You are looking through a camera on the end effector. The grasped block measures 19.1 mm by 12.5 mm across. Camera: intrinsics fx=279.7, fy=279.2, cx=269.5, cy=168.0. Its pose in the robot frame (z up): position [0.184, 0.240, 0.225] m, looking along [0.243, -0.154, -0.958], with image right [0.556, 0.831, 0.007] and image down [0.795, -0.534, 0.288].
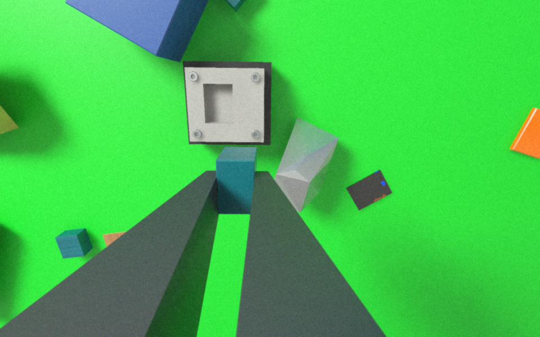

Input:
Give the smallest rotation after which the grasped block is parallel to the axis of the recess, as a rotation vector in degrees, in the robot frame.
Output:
[0, 0, 0]

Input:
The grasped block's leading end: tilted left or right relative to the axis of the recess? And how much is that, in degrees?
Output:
0.0 degrees

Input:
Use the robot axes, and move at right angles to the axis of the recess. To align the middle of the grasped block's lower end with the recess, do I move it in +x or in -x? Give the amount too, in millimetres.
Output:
-x, 29 mm

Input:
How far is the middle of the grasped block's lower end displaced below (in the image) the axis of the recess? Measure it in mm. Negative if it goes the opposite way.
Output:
21

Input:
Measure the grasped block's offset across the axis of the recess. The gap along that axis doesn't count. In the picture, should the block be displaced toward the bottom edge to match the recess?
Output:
No

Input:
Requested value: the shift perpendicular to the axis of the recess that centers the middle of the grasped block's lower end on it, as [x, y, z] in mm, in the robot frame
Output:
[-29.5, -6.6, 0.0]
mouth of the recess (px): x=218, y=104
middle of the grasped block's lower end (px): x=241, y=169
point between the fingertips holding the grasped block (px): x=238, y=183
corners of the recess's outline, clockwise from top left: x=203, y=83, x=232, y=84, x=233, y=123, x=205, y=123
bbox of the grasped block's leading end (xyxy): [225, 146, 256, 192]
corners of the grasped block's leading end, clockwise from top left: x=225, y=146, x=256, y=147, x=256, y=192, x=226, y=191
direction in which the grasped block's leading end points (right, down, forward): [-0.01, -0.29, 0.96]
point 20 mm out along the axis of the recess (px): x=212, y=106
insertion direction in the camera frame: [-0.01, -0.29, 0.96]
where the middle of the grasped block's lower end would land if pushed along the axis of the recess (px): x=252, y=135
